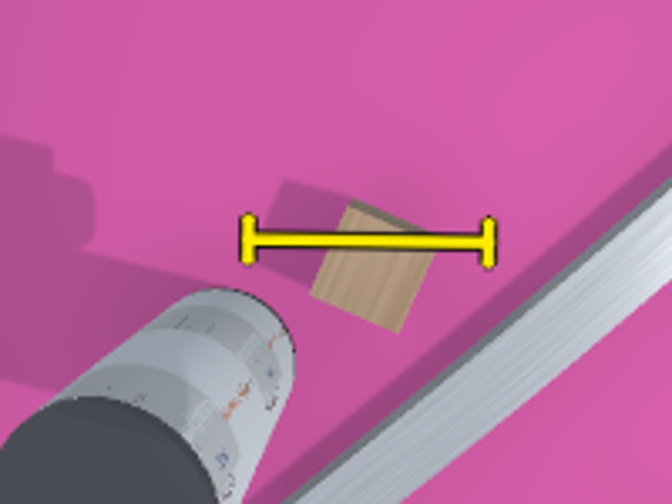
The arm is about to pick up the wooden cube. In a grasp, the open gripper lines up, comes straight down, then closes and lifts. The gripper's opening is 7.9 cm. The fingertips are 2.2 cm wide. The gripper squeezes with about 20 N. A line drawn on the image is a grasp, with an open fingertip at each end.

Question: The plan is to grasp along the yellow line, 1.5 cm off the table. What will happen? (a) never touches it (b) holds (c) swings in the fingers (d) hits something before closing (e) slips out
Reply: b
